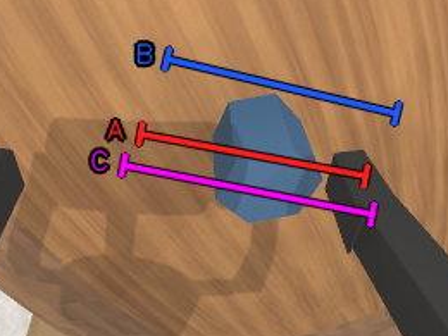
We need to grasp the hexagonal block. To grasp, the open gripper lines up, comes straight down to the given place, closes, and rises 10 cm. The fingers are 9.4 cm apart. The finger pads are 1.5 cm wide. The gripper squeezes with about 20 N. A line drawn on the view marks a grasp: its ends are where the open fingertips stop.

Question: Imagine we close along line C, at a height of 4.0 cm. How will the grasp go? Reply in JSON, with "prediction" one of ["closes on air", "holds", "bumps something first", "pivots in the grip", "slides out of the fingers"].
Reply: {"prediction": "closes on air"}
